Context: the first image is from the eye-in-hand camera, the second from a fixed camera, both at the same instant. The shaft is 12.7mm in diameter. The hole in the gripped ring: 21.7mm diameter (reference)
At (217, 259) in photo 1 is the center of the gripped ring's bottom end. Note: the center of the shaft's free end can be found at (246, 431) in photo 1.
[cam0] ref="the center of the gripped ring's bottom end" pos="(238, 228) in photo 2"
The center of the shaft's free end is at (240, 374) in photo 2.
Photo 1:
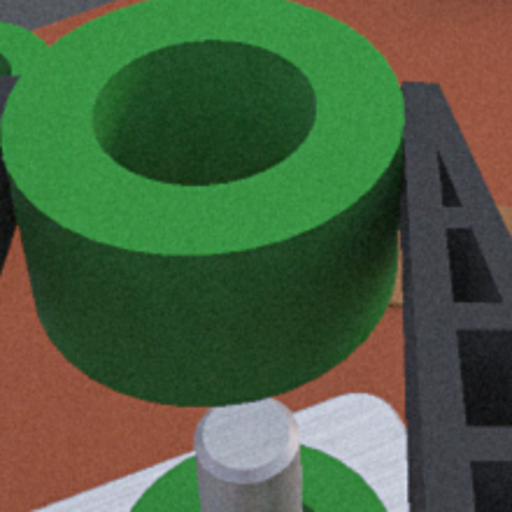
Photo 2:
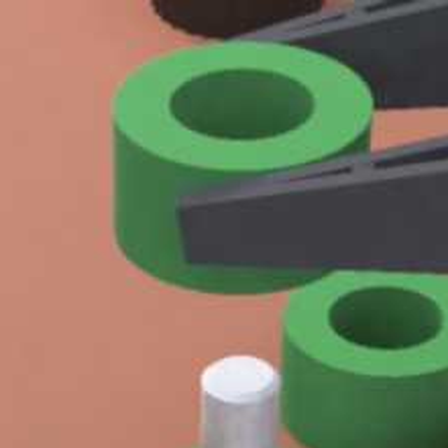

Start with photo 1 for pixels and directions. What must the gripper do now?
It's lined up and straight, so push it straight on.
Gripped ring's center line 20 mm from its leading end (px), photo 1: (206, 118)
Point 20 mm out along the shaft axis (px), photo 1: (239, 320)
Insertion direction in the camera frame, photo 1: [-0.02, 0.79, 0.61]
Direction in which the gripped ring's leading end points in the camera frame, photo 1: [-0.02, 0.79, 0.61]
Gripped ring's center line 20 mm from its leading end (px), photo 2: (241, 111)
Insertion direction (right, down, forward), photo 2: [0.04, 0.74, 0.67]
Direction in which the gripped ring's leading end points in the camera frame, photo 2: [0.04, 0.74, 0.67]
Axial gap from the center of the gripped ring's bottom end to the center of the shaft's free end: 29 mm
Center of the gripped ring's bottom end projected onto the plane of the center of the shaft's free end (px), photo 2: (234, 381)
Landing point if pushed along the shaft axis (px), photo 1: (230, 423)
